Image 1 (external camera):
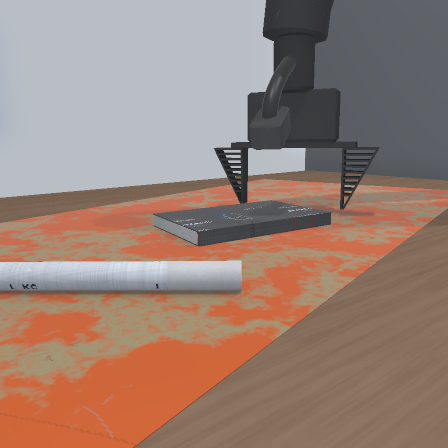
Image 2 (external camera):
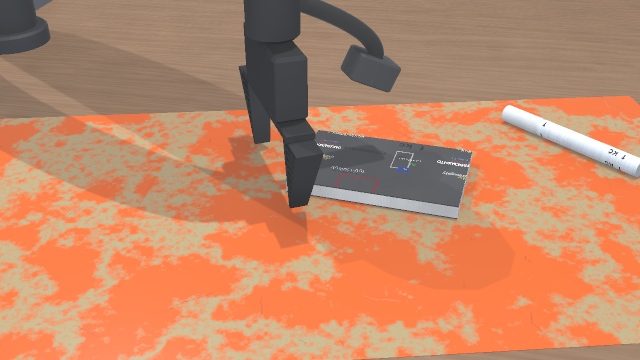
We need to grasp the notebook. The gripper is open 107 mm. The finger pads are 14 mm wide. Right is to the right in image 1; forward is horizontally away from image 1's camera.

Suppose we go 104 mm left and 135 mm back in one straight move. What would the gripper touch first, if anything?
The notebook
